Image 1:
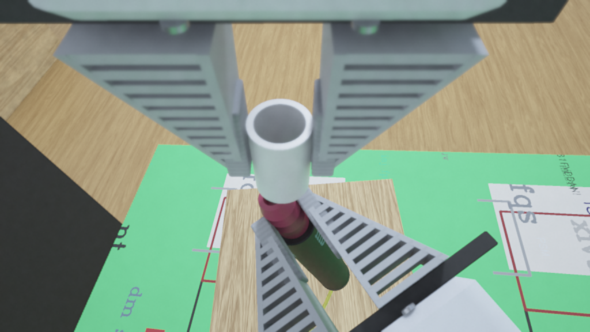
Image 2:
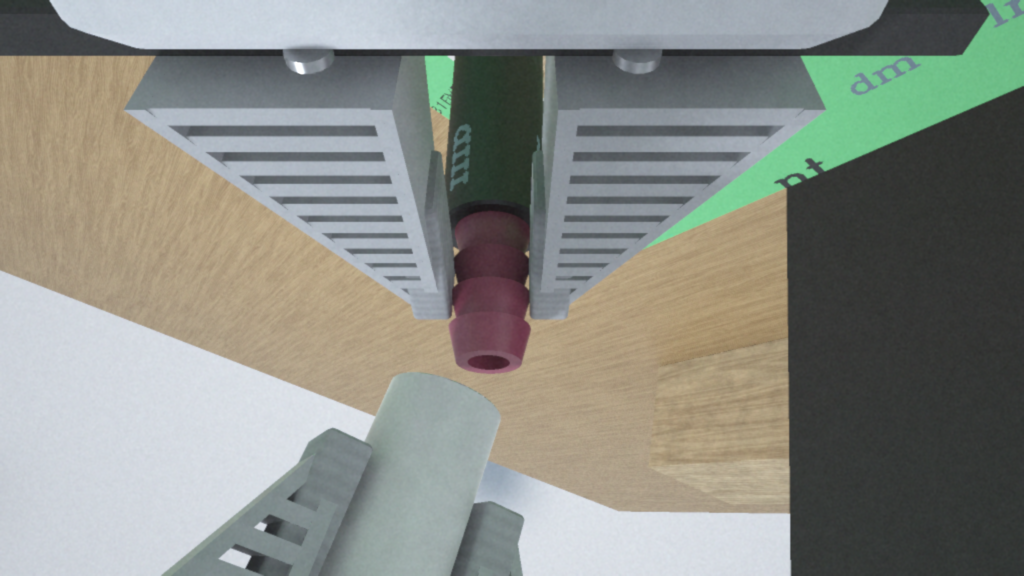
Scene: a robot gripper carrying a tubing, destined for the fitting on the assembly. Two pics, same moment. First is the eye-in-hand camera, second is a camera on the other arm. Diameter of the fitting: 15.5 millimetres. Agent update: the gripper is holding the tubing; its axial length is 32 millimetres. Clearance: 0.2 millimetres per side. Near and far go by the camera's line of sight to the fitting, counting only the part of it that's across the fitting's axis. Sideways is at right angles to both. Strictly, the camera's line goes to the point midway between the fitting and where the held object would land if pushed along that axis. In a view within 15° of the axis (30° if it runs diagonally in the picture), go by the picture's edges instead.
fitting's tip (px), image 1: [272, 196]
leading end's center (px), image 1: [282, 180]
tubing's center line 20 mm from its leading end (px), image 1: [280, 147]
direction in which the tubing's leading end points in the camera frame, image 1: [0.00, 0.57, 0.82]
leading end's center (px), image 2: [446, 400]
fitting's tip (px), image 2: [488, 362]
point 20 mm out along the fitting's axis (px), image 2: [484, 475]
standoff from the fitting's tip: 7.7 mm
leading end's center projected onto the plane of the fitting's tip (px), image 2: [449, 359]
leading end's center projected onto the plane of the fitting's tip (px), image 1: [288, 189]

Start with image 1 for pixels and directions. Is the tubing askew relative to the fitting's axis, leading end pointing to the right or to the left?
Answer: left

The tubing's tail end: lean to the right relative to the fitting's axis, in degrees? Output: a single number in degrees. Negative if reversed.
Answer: +16

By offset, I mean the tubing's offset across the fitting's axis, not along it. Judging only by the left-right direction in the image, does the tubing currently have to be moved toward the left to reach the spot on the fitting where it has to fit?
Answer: Yes

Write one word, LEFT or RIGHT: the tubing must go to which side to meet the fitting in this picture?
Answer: LEFT

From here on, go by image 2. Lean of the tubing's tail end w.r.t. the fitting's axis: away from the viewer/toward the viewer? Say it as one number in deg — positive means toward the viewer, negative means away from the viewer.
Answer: +5

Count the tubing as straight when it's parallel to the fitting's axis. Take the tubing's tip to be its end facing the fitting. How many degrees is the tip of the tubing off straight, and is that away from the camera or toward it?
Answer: 5°, away from the camera
